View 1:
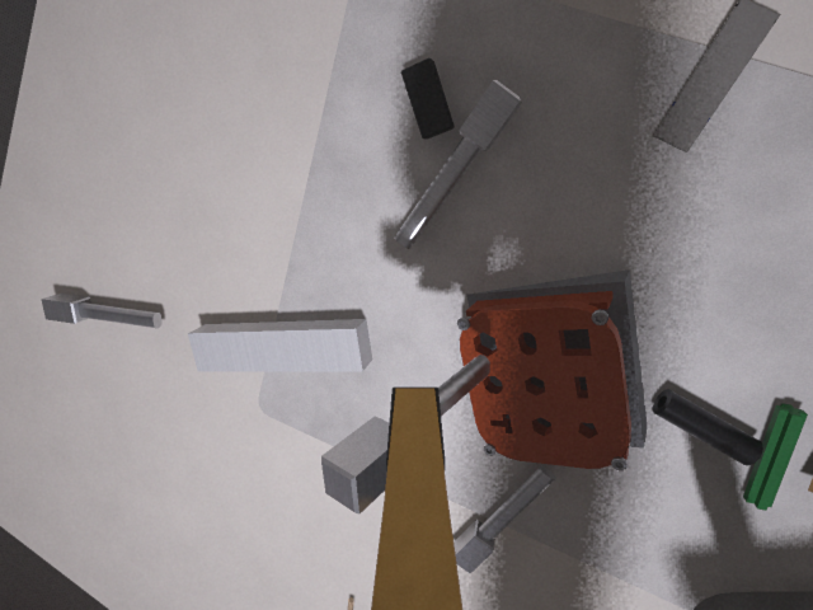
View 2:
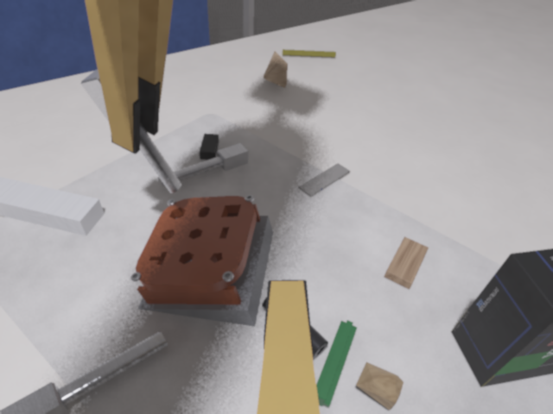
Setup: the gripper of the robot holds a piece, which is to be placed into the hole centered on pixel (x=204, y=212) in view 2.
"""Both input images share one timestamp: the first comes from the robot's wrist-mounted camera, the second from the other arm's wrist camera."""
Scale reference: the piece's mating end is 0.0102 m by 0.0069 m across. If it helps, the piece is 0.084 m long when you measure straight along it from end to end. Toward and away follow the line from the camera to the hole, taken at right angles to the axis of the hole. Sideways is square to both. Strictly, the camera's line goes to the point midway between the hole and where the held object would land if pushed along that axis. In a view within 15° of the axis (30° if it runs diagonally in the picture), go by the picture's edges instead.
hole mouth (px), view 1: (527, 343)
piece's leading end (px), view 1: (482, 365)
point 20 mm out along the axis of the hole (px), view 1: (514, 362)
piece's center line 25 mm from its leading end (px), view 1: (449, 393)
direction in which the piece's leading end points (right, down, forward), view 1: [0.62, -0.33, 0.71]
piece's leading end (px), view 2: (175, 188)
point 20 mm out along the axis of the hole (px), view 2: (194, 190)
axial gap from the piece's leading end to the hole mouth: 23.3 mm
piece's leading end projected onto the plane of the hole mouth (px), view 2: (187, 212)
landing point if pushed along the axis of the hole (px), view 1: (500, 344)
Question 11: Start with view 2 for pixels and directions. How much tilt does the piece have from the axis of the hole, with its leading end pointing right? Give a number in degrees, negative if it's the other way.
8
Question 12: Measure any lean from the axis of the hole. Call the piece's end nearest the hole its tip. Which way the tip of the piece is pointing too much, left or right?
It points too much to the right.
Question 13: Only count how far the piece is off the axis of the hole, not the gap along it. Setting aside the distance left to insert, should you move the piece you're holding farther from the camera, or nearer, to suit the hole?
Nearer
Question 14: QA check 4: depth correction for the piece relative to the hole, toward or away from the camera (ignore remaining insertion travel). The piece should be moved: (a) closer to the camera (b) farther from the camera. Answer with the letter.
a
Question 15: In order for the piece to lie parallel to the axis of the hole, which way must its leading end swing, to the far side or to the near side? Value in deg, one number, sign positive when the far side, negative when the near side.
5
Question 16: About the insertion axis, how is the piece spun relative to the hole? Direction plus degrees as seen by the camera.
CW 14°
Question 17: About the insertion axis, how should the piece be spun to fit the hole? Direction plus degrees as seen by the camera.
CCW 14°
